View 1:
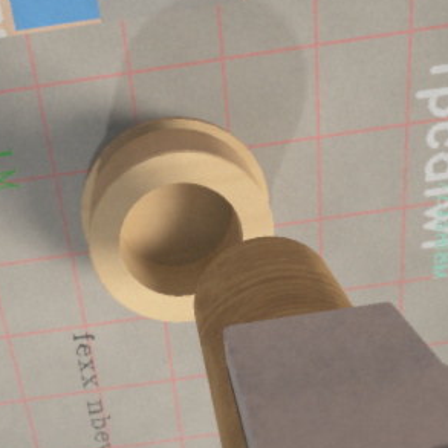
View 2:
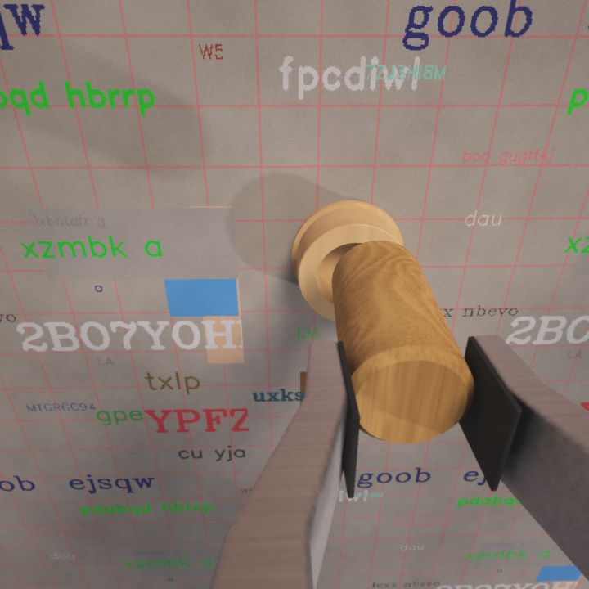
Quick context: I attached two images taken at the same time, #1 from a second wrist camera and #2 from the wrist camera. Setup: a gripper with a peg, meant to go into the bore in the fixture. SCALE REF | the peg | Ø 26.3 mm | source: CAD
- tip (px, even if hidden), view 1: (262, 298)
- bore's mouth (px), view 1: (181, 241)
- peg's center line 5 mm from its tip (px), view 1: (267, 309)
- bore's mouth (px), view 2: (353, 276)
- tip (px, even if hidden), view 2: (375, 277)
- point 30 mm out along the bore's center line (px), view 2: (366, 322)
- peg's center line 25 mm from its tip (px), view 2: (388, 324)
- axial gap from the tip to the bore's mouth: 25.3 mm
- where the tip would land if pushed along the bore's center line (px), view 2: (362, 244)
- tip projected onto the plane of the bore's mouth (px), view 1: (241, 243)
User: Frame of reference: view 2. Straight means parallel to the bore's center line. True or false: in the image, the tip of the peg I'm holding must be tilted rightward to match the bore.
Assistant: False
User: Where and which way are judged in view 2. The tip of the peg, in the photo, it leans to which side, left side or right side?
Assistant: right
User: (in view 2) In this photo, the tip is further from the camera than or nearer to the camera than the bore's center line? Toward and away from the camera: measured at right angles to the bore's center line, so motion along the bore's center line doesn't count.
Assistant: nearer
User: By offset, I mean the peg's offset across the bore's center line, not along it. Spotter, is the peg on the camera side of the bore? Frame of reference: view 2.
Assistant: Yes
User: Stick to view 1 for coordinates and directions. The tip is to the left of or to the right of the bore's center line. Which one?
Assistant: right
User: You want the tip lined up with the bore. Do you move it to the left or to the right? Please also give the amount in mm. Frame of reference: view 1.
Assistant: 12.2 mm left
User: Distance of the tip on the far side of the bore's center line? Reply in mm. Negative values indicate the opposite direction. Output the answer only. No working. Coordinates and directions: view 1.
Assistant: +4.6
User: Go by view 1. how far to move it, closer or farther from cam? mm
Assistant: closer, 4.6 mm
